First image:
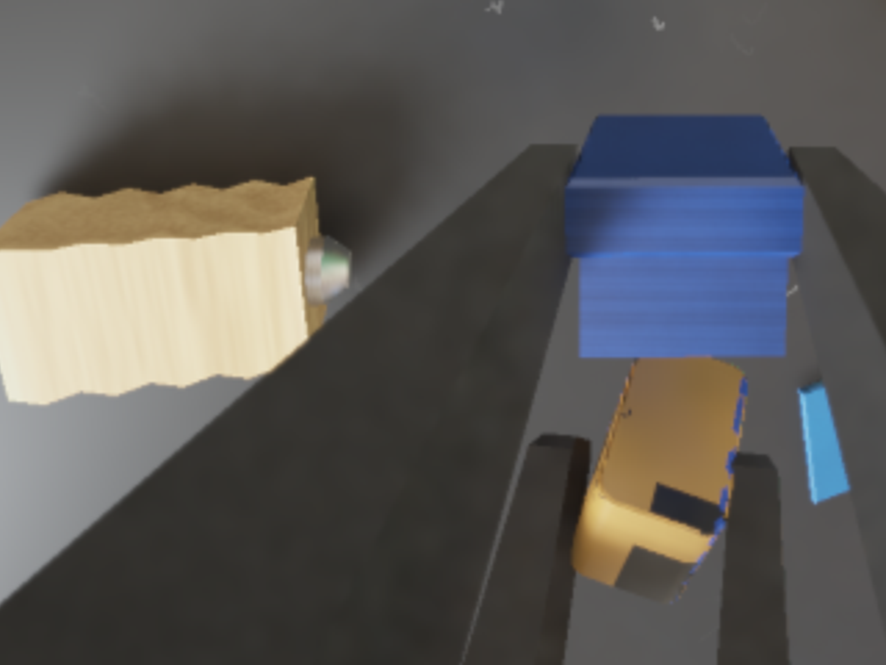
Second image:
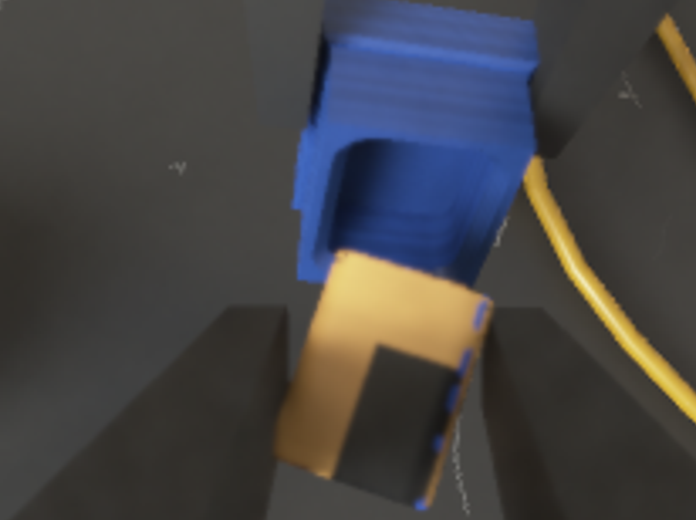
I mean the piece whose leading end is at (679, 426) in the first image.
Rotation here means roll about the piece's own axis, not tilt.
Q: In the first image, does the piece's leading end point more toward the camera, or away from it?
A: Toward
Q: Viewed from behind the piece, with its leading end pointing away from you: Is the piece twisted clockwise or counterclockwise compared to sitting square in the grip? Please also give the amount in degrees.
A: Counterclockwise, 4.1 degrees
